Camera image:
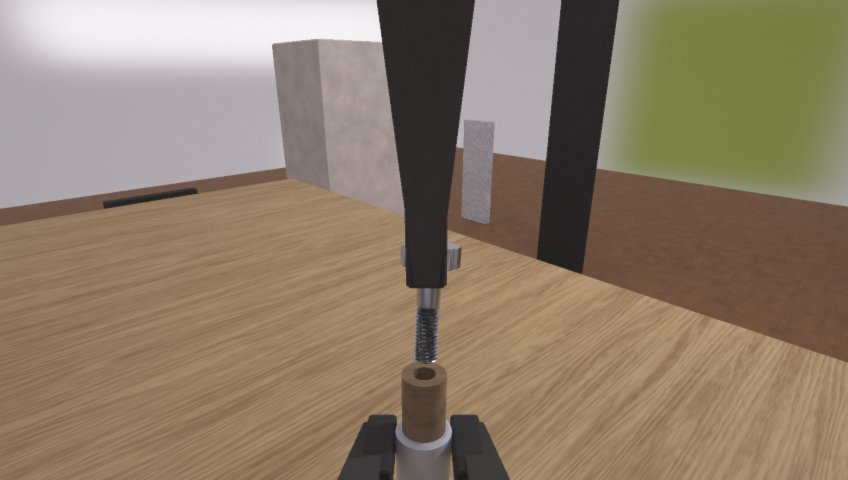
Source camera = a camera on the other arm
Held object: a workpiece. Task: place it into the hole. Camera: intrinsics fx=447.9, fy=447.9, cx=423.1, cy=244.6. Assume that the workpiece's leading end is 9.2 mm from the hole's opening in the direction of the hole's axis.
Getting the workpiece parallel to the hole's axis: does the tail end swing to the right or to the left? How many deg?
2.3° left
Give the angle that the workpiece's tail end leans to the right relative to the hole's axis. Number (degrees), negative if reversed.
2.3
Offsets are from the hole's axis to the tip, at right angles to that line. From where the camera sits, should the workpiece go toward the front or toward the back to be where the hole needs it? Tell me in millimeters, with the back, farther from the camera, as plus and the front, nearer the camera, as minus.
+9 mm
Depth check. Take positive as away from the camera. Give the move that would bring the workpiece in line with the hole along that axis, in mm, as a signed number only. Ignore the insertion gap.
+9
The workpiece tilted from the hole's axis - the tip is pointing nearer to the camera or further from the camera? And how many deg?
7.9° nearer
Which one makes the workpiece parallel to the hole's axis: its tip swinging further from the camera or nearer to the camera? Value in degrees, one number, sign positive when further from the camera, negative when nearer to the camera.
7.9
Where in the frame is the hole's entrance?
(424, 373)
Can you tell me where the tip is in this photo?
(425, 359)
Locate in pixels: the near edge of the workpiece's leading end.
(425, 364)
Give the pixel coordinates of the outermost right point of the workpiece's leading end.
(437, 359)
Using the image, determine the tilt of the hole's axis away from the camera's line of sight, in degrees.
57.7
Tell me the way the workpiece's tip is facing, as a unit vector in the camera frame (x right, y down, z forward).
[-0.05, 0.99, 0.15]
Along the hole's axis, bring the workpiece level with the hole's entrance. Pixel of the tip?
(424, 398)
